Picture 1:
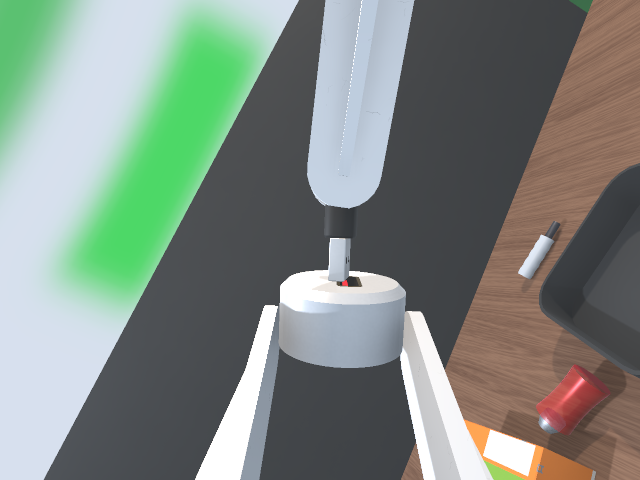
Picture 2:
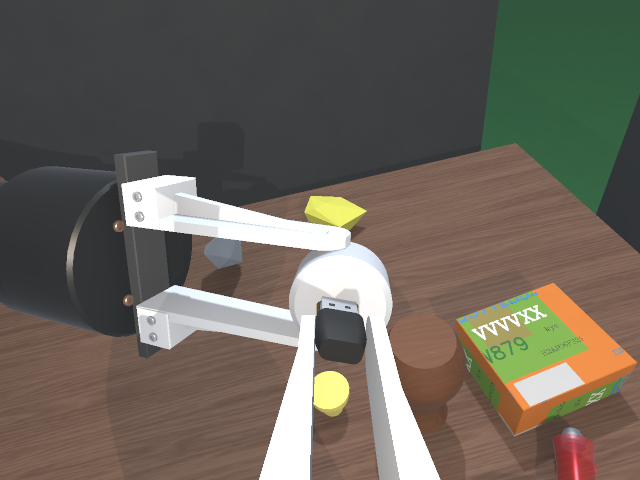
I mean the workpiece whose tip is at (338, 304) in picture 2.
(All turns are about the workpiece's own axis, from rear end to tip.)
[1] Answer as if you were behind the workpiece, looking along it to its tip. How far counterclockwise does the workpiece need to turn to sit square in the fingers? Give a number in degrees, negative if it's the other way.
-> 10
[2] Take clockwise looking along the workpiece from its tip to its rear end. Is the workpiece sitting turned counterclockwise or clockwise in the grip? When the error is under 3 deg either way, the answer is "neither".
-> counterclockwise
